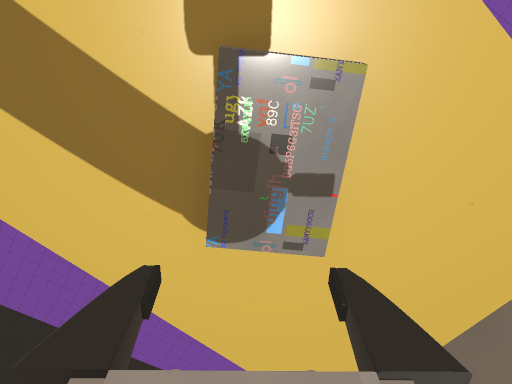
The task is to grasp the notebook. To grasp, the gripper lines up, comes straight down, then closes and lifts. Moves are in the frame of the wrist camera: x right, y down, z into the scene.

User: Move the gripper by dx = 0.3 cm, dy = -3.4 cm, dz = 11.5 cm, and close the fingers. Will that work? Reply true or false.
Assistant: false

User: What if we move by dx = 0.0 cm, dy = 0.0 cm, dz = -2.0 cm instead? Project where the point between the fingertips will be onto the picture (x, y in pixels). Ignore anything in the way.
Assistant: [244, 286]

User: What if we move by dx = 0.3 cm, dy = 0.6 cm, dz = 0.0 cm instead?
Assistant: [253, 289]

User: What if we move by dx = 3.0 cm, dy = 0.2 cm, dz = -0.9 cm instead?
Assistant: [322, 285]

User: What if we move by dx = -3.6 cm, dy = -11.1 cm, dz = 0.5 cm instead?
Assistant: [158, 6]

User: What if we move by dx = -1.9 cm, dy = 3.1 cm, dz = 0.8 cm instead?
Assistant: [201, 341]

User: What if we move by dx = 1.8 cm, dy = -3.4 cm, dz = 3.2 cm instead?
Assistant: [284, 190]
